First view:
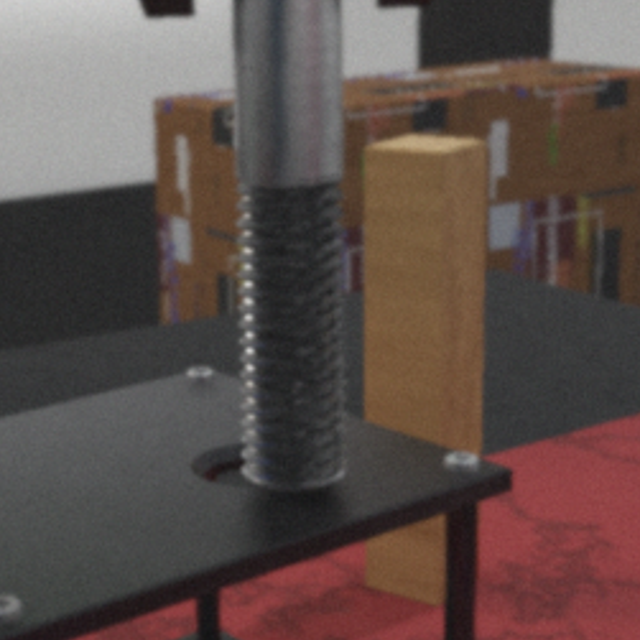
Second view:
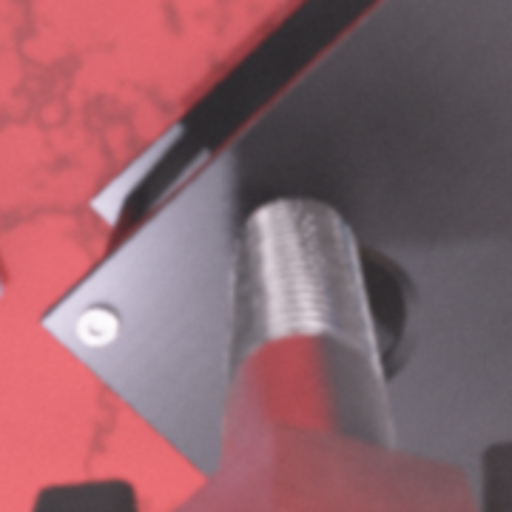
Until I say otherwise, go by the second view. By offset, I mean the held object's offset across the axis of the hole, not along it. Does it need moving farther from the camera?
Yes.
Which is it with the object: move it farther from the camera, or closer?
Move it farther from the camera, 10.7 mm.
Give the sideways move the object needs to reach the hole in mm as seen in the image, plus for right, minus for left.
+5.3 mm
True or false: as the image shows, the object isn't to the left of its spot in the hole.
False
